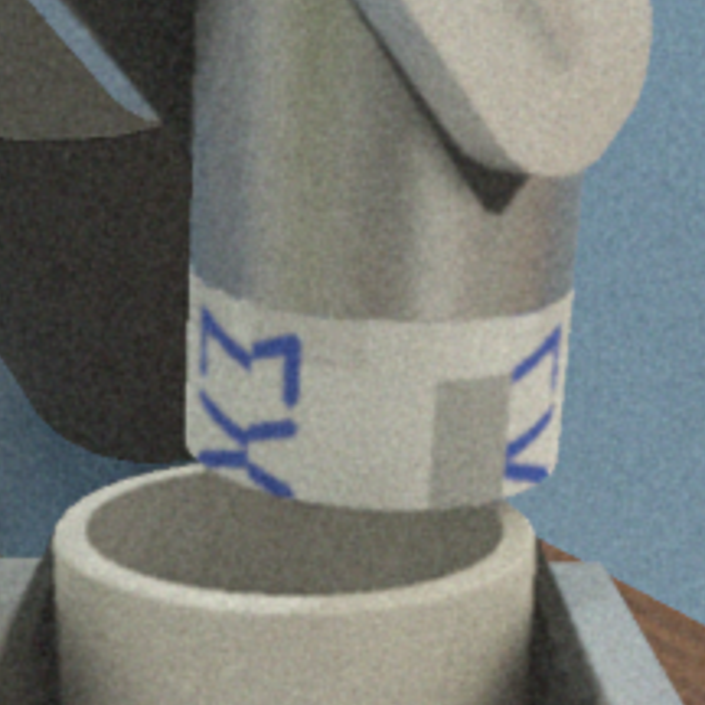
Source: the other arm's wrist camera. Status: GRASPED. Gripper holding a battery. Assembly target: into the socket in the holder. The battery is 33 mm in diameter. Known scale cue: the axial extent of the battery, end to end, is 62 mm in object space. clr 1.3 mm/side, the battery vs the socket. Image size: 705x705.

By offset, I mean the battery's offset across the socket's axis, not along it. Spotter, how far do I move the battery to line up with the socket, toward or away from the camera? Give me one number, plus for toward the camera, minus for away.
+9.9 mm

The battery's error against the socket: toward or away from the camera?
Away

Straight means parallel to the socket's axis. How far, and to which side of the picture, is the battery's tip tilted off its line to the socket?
2° to the left

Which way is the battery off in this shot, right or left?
It's off to the right.

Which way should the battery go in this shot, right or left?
It should go left.

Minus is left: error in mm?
6.5 mm

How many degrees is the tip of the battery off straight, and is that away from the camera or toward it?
3°, away from the camera

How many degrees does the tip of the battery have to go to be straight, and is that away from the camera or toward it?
3°, toward the camera
